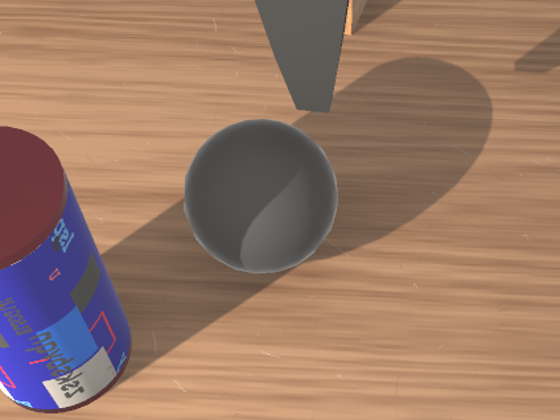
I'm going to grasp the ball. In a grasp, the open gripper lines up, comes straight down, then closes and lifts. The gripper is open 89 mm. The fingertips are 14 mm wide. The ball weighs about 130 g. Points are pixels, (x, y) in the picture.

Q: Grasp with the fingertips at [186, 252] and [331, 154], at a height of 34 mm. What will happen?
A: It's held firmly, and lifts cleanly.
